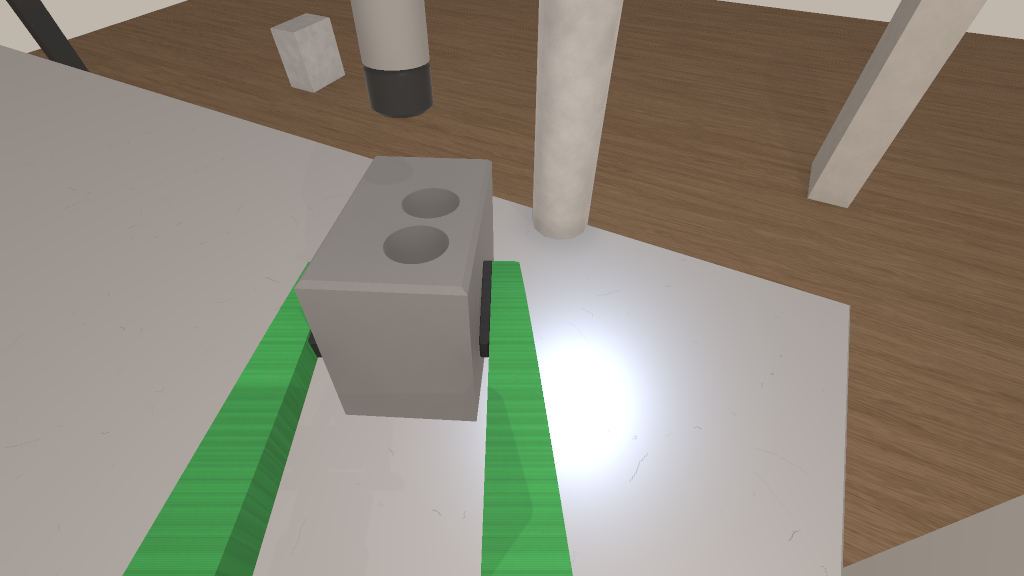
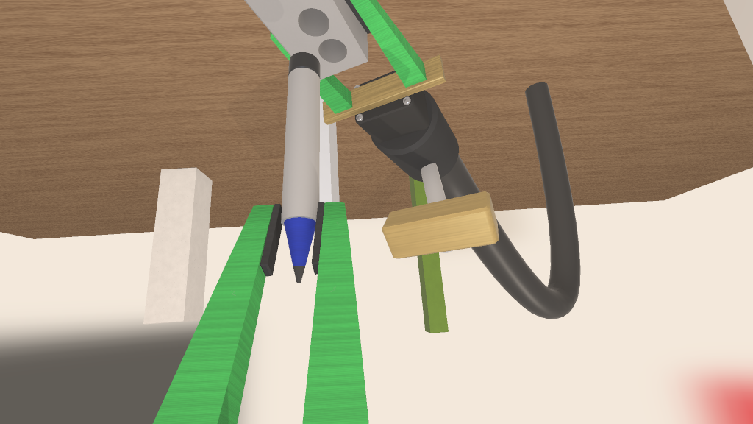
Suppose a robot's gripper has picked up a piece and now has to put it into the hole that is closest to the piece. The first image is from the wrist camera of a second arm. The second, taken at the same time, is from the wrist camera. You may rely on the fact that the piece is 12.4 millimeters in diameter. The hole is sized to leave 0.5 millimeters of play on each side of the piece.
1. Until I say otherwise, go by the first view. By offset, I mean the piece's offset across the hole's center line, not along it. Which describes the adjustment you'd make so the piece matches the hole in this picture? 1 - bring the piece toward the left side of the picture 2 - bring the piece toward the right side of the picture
2

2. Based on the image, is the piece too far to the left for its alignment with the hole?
Yes

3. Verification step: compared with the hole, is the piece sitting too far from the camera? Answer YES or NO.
YES

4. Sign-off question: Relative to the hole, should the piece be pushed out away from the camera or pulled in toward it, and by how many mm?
In toward the camera, 1.2 mm

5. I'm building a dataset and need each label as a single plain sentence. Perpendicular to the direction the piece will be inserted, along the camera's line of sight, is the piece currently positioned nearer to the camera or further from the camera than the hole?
It is positioned further from the camera.
